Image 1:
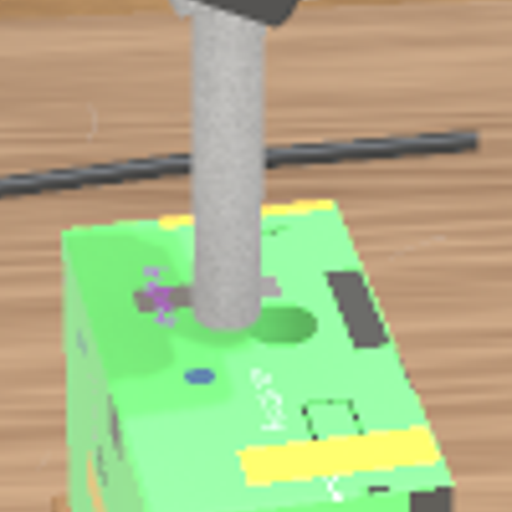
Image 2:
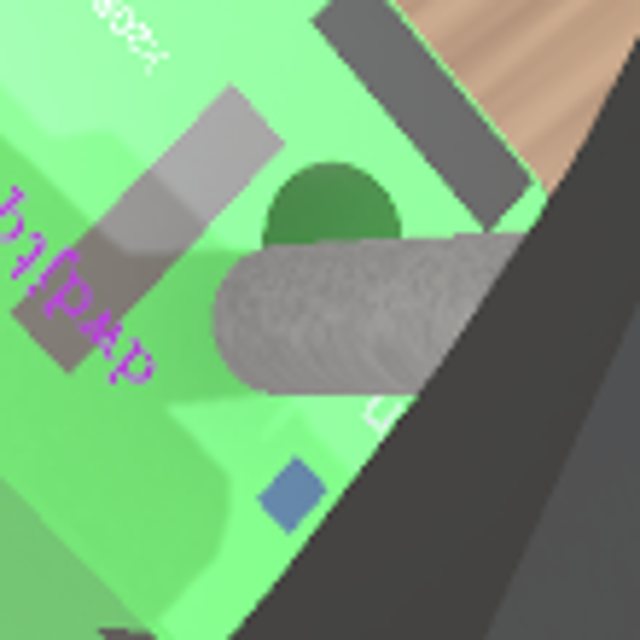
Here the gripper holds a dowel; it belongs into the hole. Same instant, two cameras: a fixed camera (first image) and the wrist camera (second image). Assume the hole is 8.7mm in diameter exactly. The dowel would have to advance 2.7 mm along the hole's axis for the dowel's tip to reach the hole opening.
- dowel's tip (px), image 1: [226, 311]
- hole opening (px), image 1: [281, 324]
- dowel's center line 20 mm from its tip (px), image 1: [227, 170]
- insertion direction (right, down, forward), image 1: [0.01, 0.80, 0.60]
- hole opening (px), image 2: [333, 239]
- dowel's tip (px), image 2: [280, 320]
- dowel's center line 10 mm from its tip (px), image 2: [382, 316]
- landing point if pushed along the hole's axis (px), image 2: [253, 321]
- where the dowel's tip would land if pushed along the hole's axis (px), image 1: [226, 330]
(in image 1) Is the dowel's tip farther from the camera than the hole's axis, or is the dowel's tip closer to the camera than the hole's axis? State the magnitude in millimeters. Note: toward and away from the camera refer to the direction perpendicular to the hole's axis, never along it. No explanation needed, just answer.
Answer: 1.2 mm closer
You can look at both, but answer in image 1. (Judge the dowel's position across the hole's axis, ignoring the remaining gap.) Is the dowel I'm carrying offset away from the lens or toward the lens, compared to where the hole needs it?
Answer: It's offset toward the lens.
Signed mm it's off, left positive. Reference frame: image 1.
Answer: 6.5 mm
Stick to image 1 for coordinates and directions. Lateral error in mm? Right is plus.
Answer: -6.5 mm
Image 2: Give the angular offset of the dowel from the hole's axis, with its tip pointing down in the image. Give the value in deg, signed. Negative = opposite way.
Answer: 0
